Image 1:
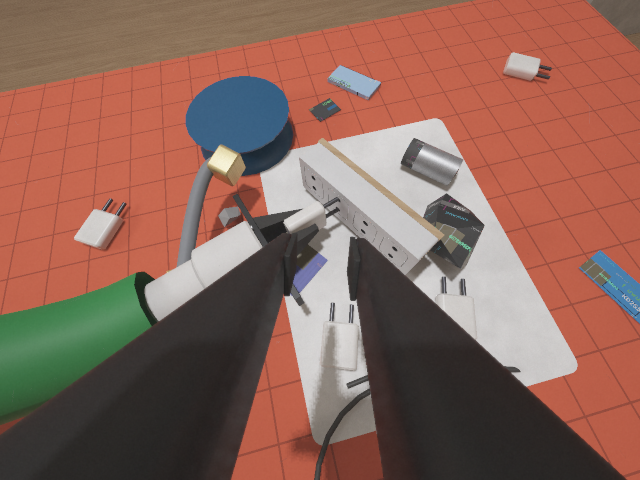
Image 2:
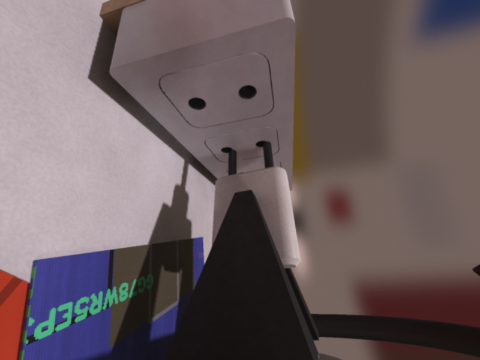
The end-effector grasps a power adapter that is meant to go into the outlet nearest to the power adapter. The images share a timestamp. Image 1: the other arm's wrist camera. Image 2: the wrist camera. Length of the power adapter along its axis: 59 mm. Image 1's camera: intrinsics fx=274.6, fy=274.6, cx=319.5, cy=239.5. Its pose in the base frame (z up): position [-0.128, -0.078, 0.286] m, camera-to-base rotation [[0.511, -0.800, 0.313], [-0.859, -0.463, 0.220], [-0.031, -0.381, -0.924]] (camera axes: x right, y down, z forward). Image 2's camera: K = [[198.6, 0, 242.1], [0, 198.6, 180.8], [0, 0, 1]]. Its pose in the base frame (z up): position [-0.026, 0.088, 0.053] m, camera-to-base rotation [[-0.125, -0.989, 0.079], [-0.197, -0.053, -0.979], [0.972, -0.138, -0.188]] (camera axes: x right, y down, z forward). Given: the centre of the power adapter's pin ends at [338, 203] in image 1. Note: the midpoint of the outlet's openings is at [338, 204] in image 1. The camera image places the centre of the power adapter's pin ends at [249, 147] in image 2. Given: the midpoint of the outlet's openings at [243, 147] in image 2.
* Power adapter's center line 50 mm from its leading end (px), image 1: [296, 228]
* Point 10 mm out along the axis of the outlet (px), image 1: [331, 210]
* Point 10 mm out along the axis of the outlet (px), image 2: [245, 164]
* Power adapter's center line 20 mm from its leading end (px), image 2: [250, 180]
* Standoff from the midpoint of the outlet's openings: 0.6 mm
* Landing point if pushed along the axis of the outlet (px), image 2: [249, 146]
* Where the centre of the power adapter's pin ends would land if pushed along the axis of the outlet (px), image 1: [338, 203]

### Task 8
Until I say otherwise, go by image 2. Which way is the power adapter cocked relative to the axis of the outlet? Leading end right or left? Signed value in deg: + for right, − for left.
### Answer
2

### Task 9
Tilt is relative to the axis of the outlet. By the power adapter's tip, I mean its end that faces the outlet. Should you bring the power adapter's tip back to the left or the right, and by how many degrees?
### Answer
The left, 2°

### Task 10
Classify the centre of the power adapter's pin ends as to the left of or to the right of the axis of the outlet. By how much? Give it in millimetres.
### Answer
Right, 2.8 mm

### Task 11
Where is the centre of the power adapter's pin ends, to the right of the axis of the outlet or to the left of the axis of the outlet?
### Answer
Right

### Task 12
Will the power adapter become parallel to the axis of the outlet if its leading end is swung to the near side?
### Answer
Yes

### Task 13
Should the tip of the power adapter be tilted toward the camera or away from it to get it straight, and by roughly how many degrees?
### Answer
Toward the camera, 11°

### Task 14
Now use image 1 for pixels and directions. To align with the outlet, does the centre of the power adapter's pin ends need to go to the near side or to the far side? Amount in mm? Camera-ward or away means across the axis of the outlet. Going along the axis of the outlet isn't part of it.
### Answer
Far side, 2.8 mm

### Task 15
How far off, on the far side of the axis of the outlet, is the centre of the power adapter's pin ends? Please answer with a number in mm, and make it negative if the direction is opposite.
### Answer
-2.8
